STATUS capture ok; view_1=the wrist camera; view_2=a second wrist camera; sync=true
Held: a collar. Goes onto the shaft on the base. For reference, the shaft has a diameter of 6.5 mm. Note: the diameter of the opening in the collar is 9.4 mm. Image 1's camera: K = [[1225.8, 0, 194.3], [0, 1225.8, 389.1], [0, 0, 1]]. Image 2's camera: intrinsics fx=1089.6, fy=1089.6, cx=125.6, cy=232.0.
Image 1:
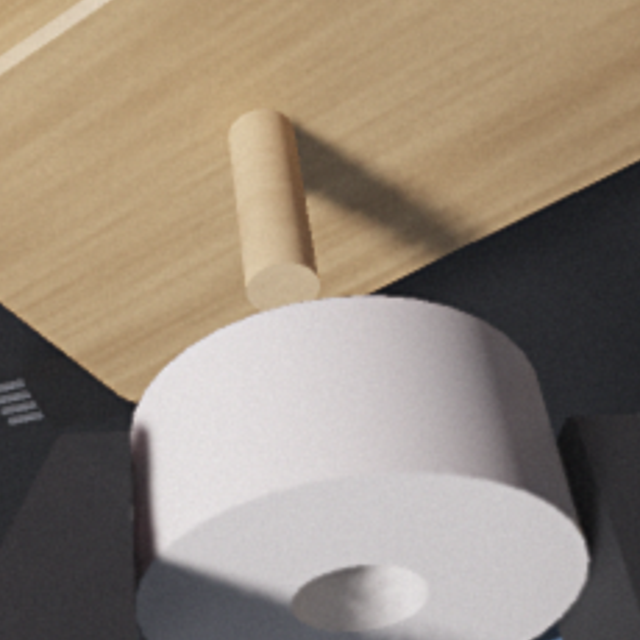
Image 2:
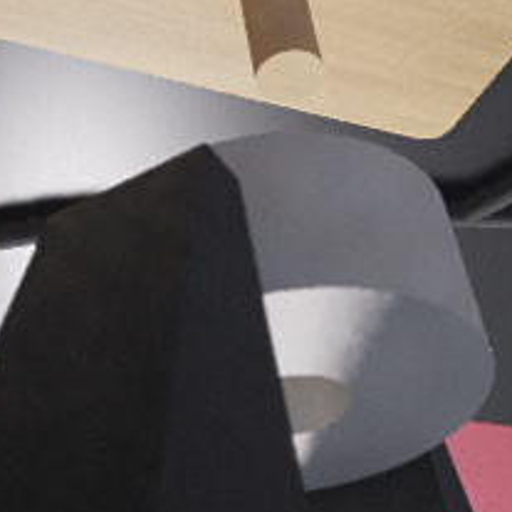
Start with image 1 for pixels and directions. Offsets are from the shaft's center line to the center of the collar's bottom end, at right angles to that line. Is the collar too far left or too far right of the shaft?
right
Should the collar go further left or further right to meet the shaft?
left
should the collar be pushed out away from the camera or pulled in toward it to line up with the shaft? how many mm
pushed out away from the camera, 4.9 mm
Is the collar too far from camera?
No
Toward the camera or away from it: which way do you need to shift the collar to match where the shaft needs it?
Away
